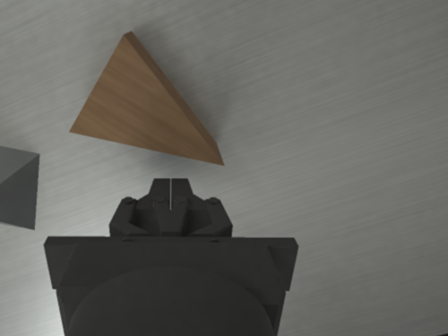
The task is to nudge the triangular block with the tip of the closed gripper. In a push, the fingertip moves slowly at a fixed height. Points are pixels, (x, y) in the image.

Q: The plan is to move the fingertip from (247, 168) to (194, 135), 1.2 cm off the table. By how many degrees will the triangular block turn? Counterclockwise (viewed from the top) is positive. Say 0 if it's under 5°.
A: 0
